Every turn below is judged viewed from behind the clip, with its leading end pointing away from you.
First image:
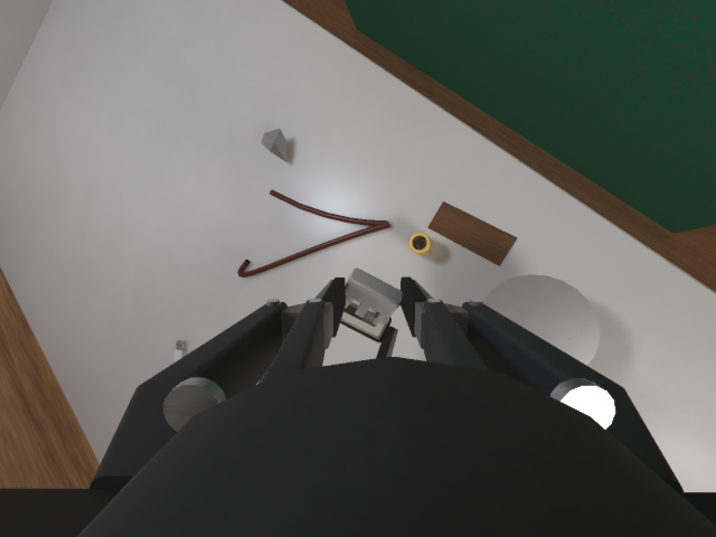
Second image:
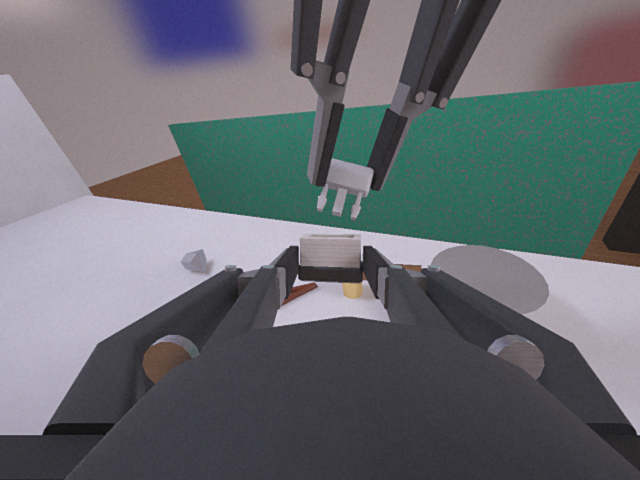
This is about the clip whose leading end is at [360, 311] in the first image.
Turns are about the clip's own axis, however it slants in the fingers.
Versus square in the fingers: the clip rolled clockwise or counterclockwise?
Clockwise
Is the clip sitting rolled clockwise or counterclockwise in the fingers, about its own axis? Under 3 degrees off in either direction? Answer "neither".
Clockwise
